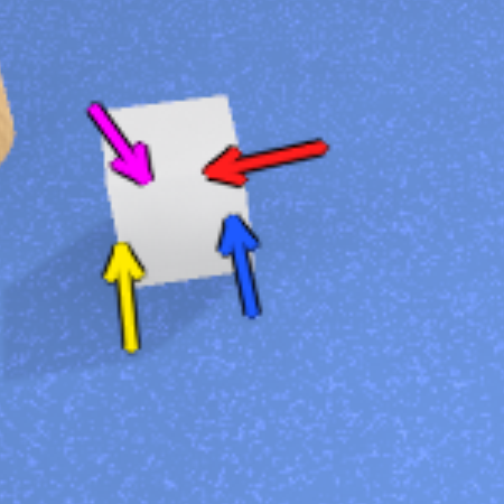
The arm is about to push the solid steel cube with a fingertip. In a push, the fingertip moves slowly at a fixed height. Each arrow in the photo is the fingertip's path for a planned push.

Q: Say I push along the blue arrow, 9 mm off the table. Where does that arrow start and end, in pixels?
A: From [252, 312] to [232, 221]

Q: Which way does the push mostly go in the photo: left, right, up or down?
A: up

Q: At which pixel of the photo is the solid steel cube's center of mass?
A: [177, 190]

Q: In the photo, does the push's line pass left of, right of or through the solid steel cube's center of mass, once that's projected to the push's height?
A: Right of it

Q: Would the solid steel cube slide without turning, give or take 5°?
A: No
